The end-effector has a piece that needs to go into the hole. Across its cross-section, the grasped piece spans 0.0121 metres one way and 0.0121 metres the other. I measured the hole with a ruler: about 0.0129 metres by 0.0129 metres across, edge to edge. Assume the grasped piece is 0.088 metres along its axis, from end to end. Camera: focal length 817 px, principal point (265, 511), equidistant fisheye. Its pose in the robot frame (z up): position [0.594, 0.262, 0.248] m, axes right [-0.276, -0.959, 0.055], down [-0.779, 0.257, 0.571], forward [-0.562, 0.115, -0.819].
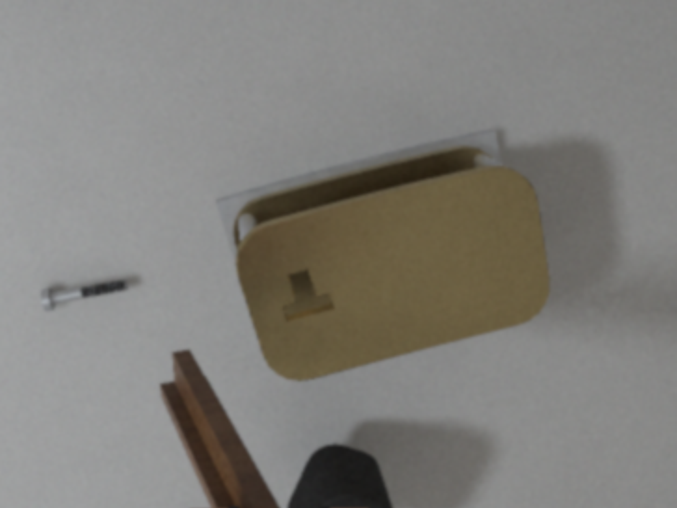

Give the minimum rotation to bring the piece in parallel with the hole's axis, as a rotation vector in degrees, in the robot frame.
[-14, 7, 0]

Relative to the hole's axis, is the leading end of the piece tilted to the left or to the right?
Left

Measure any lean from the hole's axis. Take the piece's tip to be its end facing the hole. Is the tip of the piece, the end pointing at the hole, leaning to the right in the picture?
No

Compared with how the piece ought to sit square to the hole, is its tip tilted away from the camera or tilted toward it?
Toward it

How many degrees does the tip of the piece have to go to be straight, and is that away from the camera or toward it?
4°, away from the camera

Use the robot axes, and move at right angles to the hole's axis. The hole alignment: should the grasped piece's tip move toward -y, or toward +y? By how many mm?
-y, 35 mm

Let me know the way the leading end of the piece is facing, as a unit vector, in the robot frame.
[0.12, 0.24, -0.96]

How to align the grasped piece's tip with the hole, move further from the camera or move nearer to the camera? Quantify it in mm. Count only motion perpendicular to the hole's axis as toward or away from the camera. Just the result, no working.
Nearer, 12 mm

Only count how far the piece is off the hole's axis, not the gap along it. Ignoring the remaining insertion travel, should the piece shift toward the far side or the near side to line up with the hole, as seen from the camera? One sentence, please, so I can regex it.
It should shift toward the near side.

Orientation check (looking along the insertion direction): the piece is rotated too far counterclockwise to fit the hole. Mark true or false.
False

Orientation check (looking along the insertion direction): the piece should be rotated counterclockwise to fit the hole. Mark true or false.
True

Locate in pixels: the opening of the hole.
(304, 294)

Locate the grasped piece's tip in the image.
(181, 370)

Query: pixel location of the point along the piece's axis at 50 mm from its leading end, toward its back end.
(237, 478)

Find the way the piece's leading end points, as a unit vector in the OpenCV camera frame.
[-0.31, -0.58, 0.75]

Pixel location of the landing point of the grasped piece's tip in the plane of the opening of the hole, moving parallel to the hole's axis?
(184, 344)

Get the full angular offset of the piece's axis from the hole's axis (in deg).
15 degrees
